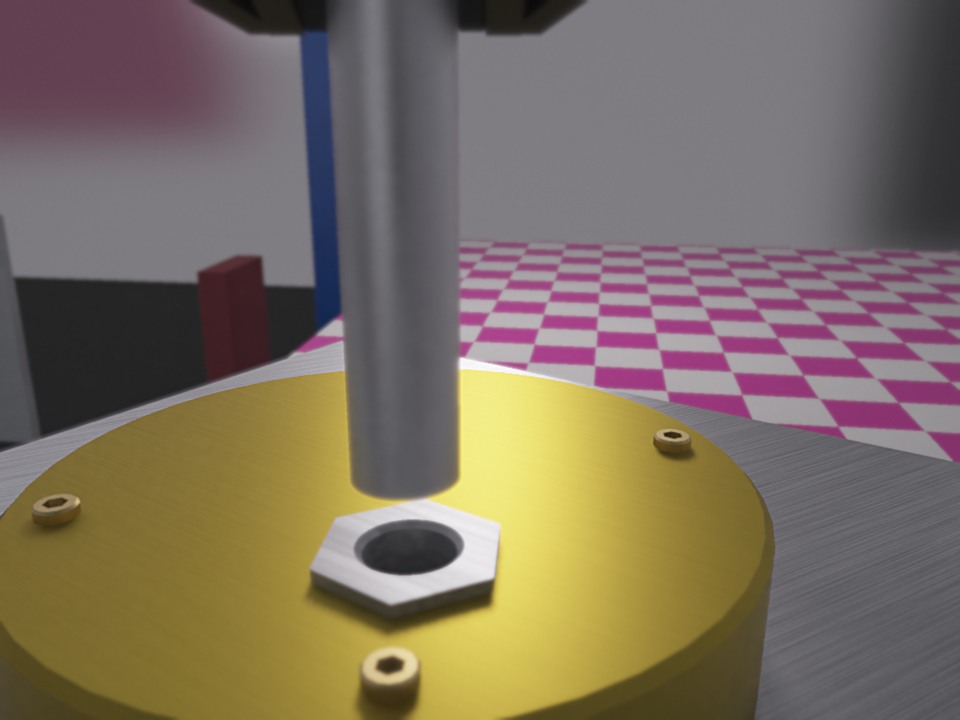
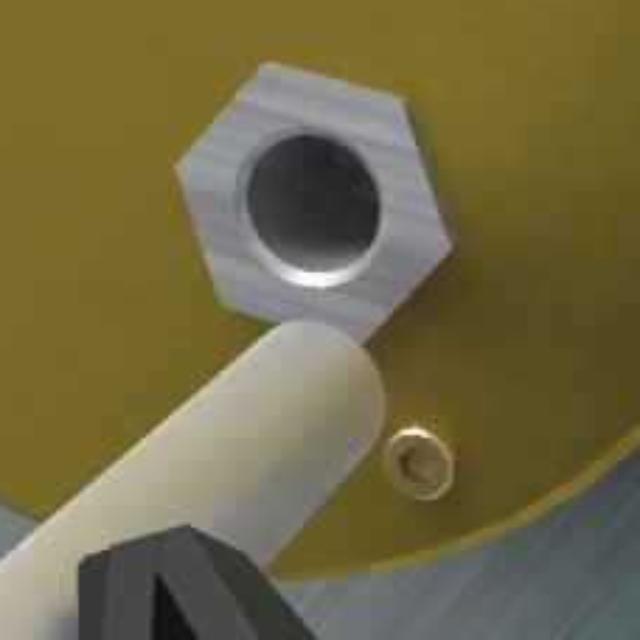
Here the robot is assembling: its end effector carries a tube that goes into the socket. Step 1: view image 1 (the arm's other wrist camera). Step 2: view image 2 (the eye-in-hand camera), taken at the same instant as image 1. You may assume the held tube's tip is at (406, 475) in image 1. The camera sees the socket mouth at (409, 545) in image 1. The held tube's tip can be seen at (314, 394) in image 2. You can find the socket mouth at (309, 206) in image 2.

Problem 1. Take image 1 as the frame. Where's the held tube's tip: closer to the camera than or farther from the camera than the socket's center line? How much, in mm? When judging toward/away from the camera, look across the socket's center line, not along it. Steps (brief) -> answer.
Image 1: leading end at (406, 475), socket at (409, 545)
Image 2: leading end at (314, 394), socket at (309, 206)
Let g be the gap along the axis, d the offset away from image 1's camera, and s the offset to the right in image 1
s ≈ -0.1 mm
In image 1 it looks 6.5 mm out along the axis: 0.87 g + 0.5 d = 6.5
In image 2 it looks 10.5 mm across the axis (down is positive): -0.99 d + 0.17 s = 10.5
Solving: g = 13.6 mm, d = -10.6 mm
Final answer: 10.6 mm closer
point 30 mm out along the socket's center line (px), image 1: (402, 283)
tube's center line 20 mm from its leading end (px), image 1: (400, 268)
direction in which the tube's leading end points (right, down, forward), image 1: [0.00, 0.95, 0.30]
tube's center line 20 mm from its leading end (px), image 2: (205, 500)
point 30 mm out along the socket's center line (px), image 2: (150, 324)
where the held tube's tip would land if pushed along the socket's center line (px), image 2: (374, 334)
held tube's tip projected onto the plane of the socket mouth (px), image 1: (409, 600)
